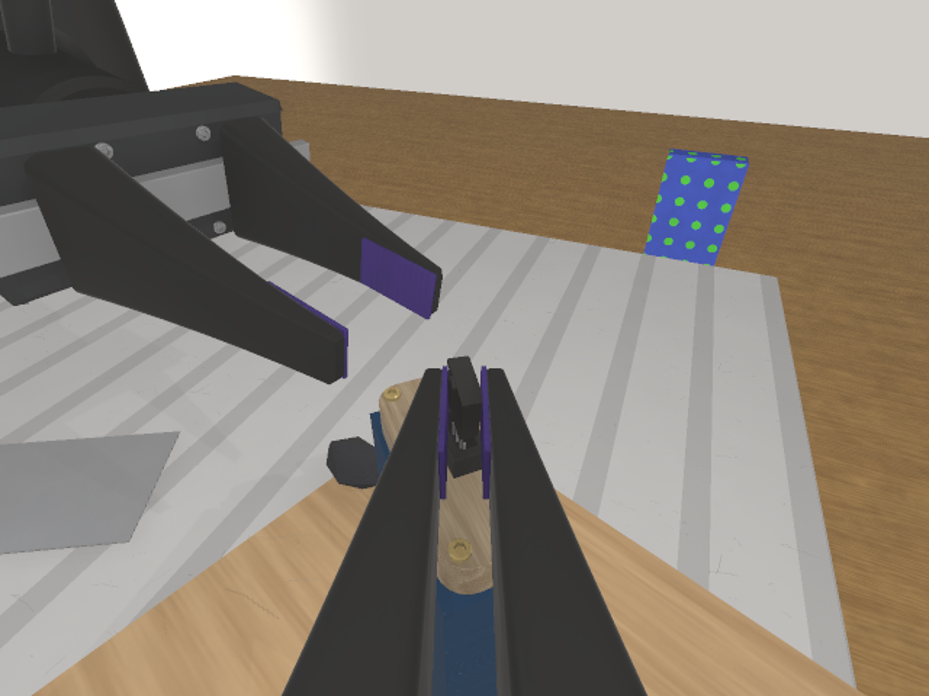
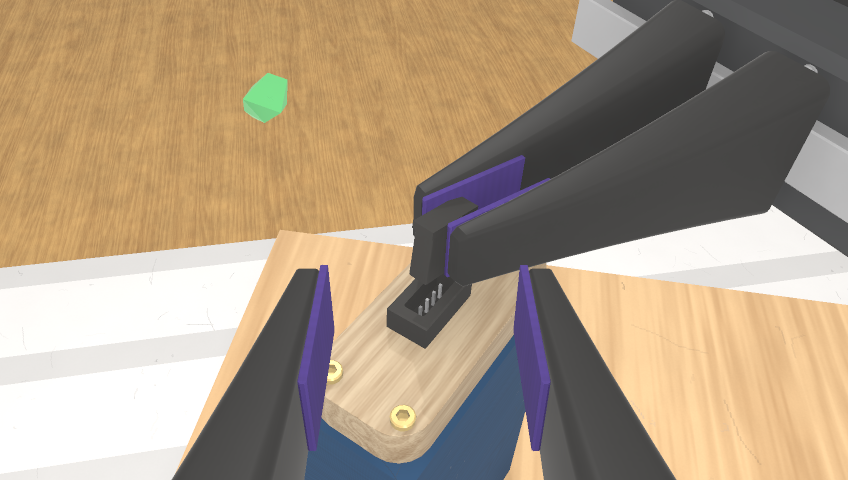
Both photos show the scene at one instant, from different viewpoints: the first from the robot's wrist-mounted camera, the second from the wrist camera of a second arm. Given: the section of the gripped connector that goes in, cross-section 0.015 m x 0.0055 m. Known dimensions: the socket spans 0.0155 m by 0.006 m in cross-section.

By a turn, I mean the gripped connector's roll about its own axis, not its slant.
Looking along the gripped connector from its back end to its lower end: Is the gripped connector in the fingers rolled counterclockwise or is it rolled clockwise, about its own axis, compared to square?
Counterclockwise

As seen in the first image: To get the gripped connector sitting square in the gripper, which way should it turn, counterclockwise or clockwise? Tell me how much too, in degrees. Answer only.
Clockwise, 14 deg

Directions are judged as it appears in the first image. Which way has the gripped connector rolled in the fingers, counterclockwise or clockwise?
Counterclockwise

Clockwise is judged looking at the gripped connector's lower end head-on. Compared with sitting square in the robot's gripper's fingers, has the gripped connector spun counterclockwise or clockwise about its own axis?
Clockwise
